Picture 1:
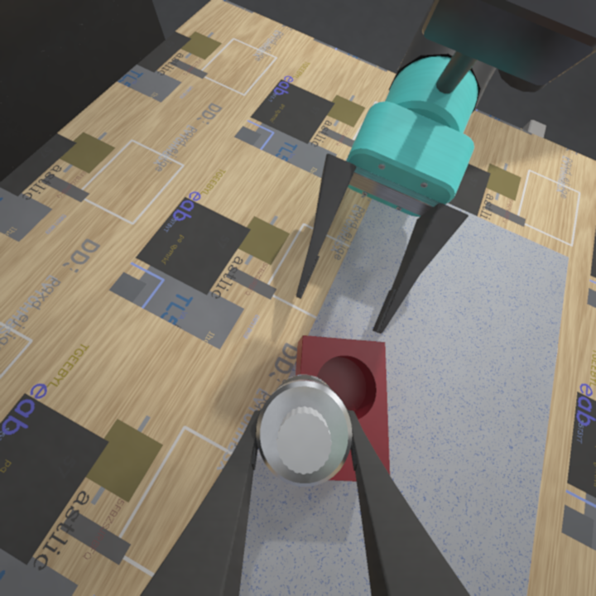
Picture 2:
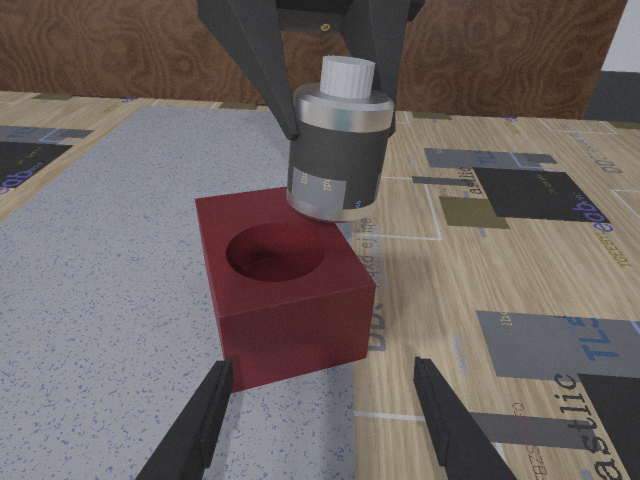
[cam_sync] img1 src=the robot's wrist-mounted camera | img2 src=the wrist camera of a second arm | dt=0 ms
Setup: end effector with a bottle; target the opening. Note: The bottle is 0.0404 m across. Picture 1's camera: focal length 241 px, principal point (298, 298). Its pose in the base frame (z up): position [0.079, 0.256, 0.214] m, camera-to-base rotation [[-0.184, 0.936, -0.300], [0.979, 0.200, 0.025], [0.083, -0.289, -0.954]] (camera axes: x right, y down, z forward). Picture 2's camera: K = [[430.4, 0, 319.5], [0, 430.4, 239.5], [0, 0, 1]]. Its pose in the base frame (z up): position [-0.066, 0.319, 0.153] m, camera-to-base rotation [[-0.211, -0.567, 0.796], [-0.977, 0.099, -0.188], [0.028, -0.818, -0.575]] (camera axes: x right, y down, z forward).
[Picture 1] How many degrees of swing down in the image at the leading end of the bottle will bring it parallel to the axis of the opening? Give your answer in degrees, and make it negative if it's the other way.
3
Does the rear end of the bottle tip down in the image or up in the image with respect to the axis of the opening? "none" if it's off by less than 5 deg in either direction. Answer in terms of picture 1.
none
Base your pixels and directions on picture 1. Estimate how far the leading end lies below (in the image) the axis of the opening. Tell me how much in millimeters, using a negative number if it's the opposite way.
11.6
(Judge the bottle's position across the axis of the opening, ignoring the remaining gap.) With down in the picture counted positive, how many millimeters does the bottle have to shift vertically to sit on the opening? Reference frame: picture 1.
-11.6 mm
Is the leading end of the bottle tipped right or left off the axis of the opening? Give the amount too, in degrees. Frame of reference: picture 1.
6 deg right
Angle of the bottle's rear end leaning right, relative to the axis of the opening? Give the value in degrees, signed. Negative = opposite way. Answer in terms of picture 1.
-6
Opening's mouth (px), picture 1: (346, 387)
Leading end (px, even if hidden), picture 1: (303, 408)
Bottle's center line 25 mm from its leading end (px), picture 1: (303, 418)
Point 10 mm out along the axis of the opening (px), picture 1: (350, 388)
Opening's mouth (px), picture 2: (276, 249)
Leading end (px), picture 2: (330, 204)
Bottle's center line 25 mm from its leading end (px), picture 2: (337, 151)
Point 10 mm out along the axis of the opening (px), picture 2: (275, 230)
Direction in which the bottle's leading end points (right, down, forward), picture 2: [-0.11, 0.86, 0.50]
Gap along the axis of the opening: 10.0 mm
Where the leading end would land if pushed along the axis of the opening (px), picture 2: (329, 222)
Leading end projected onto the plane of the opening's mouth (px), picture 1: (302, 406)
